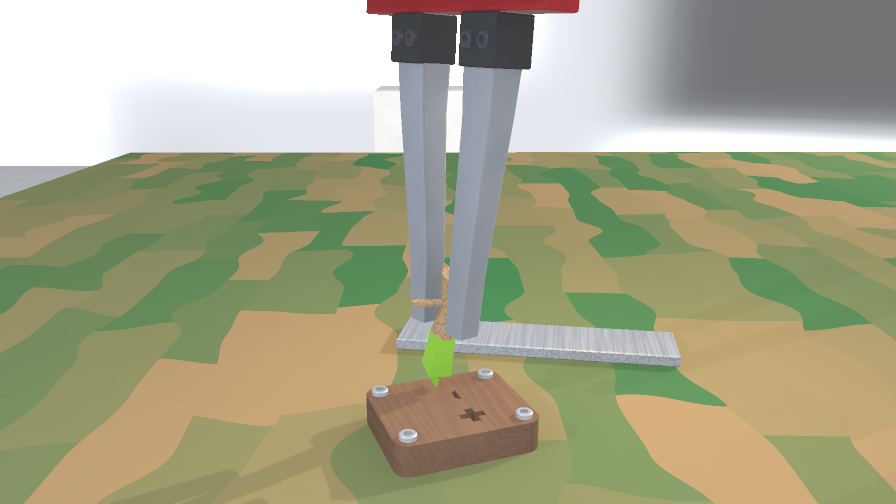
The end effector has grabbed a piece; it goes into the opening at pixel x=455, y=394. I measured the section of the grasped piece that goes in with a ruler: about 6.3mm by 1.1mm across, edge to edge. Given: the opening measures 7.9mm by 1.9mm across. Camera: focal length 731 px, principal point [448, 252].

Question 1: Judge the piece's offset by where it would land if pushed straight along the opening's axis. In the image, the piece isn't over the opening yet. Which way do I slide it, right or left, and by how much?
Right, 8.6 mm
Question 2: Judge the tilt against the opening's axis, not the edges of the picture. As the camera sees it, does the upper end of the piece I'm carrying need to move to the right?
No
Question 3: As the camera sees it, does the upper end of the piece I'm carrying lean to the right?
Yes
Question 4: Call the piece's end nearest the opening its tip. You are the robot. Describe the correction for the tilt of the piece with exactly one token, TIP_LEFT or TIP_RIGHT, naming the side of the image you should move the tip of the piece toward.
TIP_RIGHT
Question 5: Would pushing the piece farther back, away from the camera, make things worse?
Yes
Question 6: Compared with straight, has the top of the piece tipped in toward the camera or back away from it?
It has tipped 10.7 degrees in toward the camera.
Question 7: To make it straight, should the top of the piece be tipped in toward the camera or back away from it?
It should be tipped 10.7 degrees back away from the camera.
